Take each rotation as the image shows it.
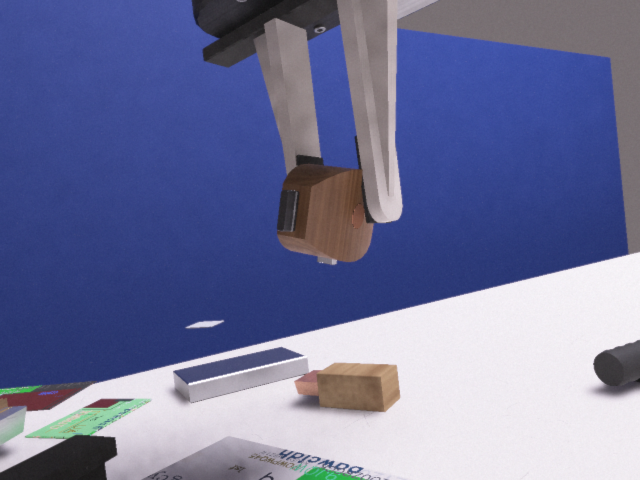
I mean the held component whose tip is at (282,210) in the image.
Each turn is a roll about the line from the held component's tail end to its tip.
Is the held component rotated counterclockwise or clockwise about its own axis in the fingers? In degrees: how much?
18° clockwise
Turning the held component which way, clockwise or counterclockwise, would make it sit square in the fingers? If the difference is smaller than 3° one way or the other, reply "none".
counterclockwise
